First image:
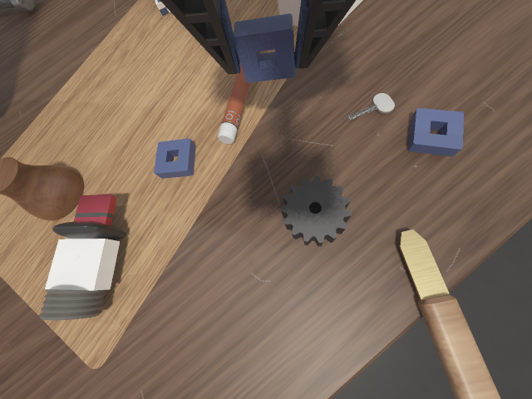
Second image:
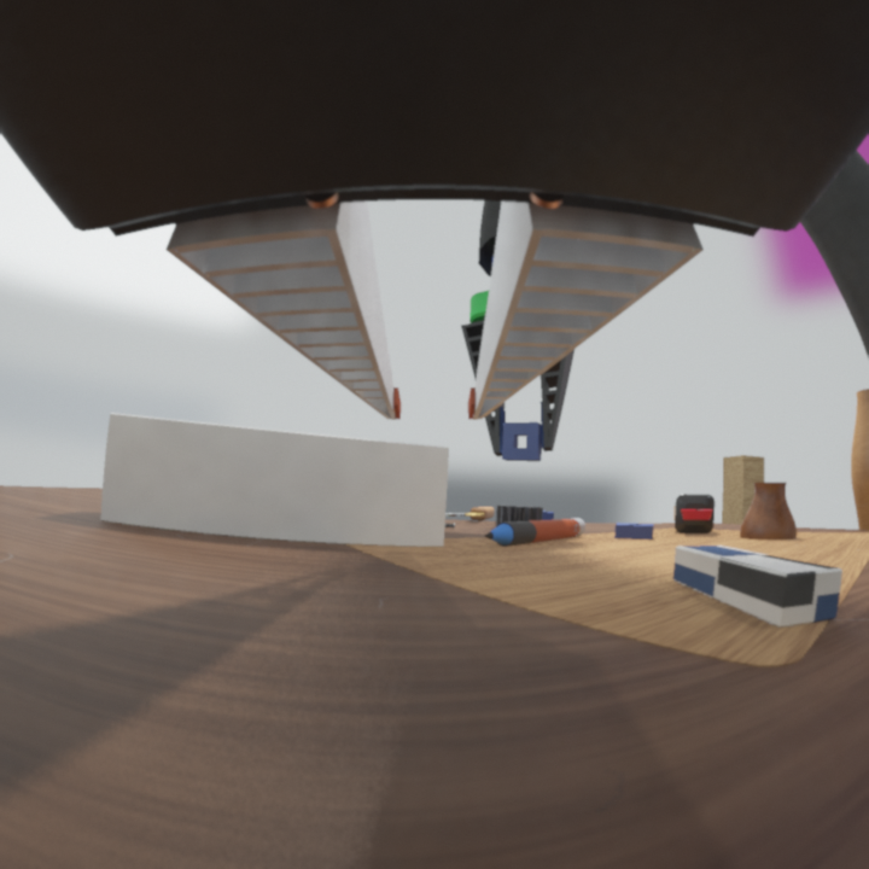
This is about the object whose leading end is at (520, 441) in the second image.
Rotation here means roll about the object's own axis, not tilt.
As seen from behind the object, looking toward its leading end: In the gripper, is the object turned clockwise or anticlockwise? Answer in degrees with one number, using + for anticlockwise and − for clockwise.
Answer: +7
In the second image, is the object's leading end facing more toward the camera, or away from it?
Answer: Toward
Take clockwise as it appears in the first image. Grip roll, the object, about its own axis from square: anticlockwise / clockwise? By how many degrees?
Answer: Anticlockwise, 7 degrees
